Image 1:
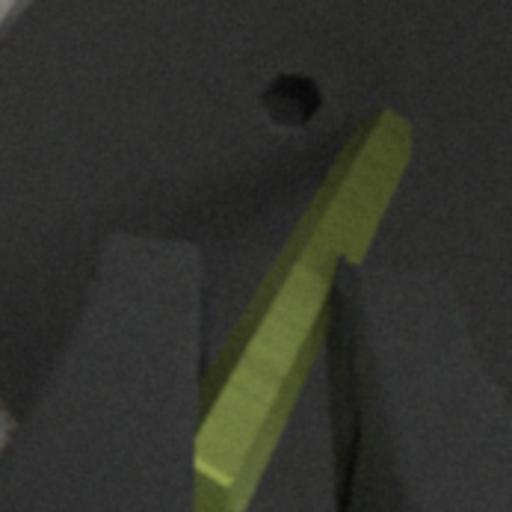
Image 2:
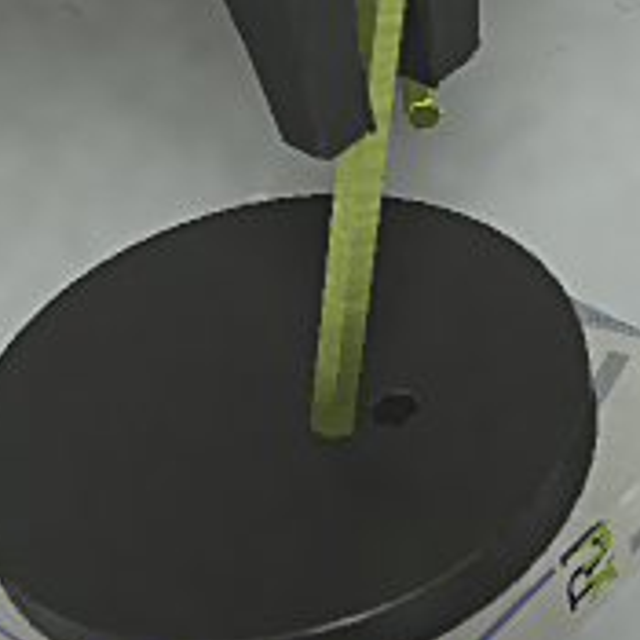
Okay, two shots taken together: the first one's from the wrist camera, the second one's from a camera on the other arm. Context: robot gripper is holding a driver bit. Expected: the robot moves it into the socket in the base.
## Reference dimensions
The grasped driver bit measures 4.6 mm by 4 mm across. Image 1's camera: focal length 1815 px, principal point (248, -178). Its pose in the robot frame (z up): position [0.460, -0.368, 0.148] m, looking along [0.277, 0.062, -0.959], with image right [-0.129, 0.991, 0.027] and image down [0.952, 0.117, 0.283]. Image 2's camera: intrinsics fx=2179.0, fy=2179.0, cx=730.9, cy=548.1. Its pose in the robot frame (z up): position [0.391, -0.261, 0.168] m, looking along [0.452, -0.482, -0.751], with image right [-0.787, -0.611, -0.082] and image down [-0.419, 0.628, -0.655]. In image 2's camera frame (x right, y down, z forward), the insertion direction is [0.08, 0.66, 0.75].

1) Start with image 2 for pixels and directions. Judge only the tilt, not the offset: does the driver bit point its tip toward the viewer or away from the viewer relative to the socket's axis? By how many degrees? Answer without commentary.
1 deg toward
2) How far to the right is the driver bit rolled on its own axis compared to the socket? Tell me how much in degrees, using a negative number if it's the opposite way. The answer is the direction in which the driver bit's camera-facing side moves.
-20
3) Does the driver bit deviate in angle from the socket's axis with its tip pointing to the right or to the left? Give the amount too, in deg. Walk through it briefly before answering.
Tip at (332, 425)
30 mm back along its center line: (361, 163)
If it were straight, that would be at (255, 180)
The difference has a component of 106.9 px to the right
At about 11.71 px/mm, that's 106.9 / 11.71 = 9.1 mm
Its tail end leans asin(9.1 / 30) = 18° that way, so its tip points to the left
Final answer: 18 deg left
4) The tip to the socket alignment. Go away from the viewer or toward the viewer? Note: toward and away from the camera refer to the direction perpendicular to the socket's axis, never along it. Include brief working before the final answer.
Image 2: tip at (332, 425), socket at (392, 406)
Image 1: tip at (386, 136), socket at (291, 103)
Let g be the gap along the axis, d the offset away from image 2's camera, and s the offset to the right in image 2
s ≈ -6.1 mm
In image 2 it looks -0.2 mm out along the axis: 0.73 g + 0.69 d + 0.01 s = -0.2
In image 1 it looks 6.9 mm across the axis (right is positive): -0.74 d - 0.67 s = 6.9
Solving: g = 3.4 mm, d = -3.8 mm
Final answer: Away
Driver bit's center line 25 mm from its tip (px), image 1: (331, 238)
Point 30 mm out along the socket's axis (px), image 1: (315, 312)
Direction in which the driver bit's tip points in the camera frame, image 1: [0.21, -0.09, 0.97]
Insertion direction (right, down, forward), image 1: [-0.03, -0.28, 0.96]
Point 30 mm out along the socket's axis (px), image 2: (325, 167)
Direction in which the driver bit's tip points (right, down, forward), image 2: [-0.21, 0.72, 0.66]
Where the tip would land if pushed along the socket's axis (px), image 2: (339, 449)
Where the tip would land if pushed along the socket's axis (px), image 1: (382, 116)
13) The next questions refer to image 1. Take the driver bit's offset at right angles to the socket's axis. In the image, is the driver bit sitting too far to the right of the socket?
Yes
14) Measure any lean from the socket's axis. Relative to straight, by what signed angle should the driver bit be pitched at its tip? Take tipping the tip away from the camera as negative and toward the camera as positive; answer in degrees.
+13°
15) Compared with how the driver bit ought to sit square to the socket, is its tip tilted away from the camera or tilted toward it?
Away from the camera
